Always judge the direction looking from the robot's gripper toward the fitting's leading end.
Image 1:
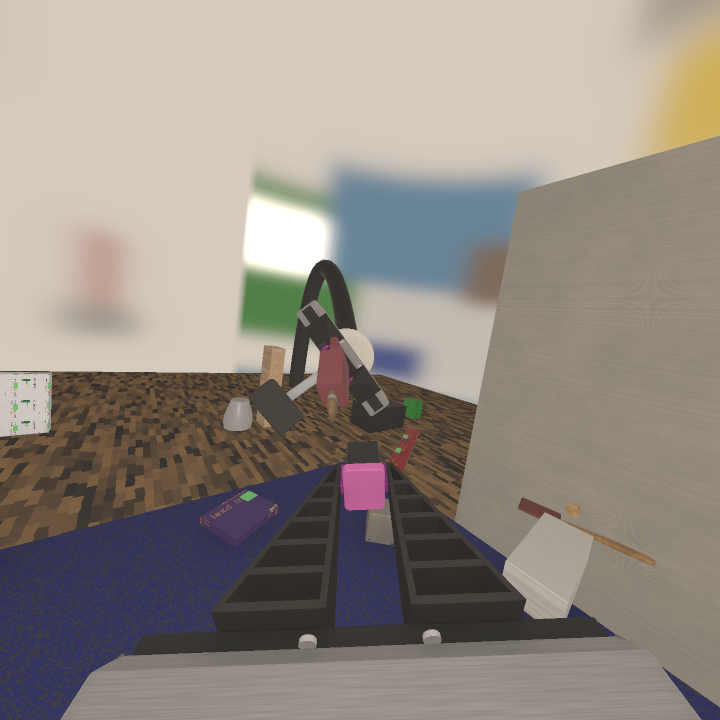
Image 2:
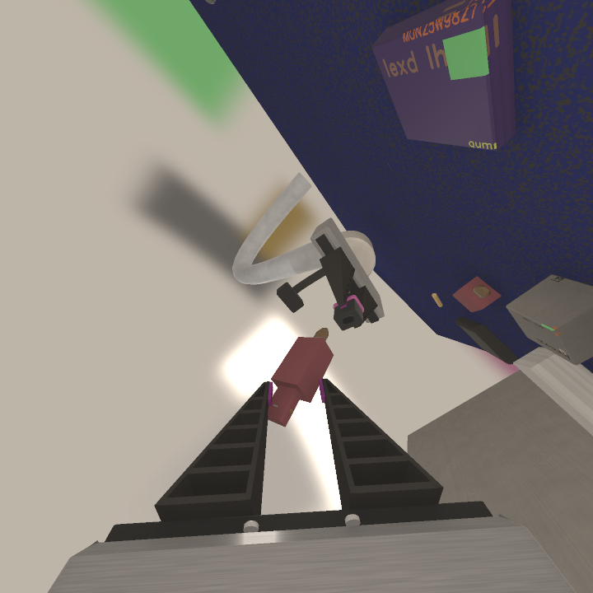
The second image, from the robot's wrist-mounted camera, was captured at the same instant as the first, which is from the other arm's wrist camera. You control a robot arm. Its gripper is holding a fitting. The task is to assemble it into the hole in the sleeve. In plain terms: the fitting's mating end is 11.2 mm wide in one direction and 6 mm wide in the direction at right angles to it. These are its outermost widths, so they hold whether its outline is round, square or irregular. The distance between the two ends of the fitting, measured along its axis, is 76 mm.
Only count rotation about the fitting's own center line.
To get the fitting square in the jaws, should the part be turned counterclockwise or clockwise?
Clockwise

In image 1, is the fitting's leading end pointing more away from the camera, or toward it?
Toward
